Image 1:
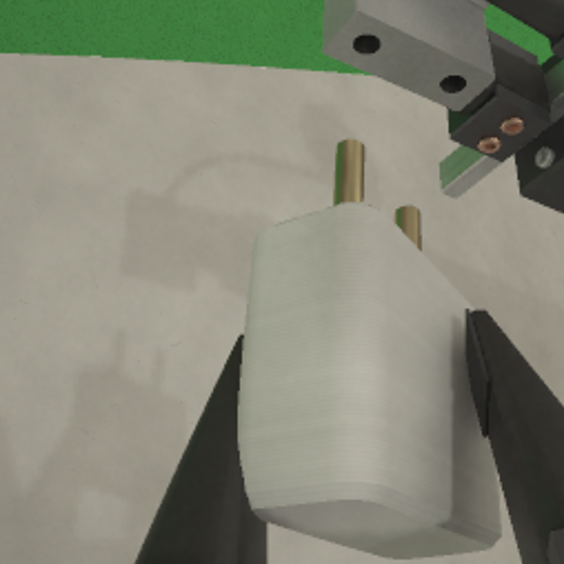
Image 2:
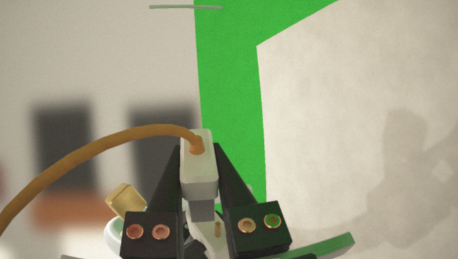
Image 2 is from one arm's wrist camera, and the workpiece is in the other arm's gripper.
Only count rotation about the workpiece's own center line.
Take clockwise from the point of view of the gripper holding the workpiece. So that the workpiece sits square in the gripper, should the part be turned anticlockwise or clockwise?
clockwise
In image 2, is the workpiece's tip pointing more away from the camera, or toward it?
toward
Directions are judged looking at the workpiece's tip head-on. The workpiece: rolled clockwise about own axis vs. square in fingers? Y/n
yes
